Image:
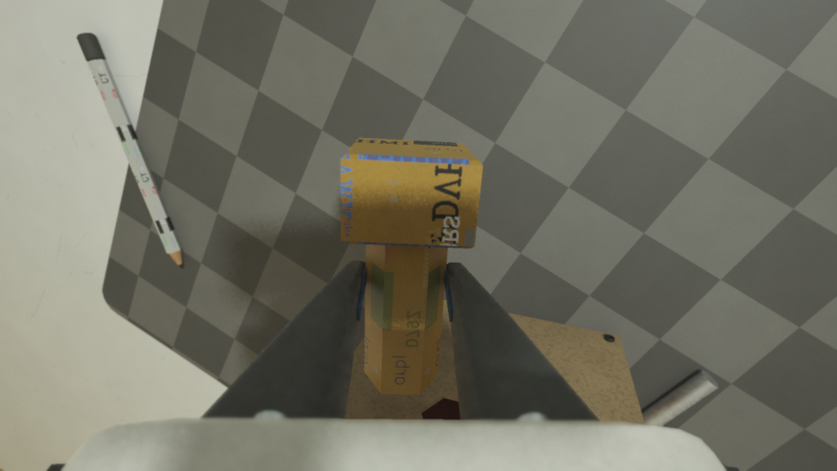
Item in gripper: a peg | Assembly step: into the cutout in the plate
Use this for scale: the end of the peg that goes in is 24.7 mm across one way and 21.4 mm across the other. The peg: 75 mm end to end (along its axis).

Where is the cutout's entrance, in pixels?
(455, 420)

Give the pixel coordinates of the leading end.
(401, 372)

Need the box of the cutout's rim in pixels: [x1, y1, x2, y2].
[421, 395, 489, 448]

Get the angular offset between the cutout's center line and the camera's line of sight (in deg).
46

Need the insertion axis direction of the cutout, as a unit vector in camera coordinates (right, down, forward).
[-0.08, 0.93, 0.36]

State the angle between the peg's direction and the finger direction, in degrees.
96

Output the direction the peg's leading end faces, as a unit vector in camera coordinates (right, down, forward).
[-0.05, 0.94, 0.33]

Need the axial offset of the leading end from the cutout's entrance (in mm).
15.7

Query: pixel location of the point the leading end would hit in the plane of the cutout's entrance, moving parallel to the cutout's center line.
(398, 409)

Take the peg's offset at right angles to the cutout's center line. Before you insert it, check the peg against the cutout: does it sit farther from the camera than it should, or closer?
Farther

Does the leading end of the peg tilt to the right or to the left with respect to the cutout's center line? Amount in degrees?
2° right

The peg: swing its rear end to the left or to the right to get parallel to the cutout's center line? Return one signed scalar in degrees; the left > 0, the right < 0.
-2

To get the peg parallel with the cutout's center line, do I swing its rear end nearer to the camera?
yes

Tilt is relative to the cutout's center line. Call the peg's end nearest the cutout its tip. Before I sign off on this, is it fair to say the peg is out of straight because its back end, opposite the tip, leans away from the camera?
Yes

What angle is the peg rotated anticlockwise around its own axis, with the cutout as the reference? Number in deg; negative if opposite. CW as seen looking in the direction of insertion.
17

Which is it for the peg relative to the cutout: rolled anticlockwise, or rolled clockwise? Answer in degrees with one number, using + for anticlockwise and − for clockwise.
17
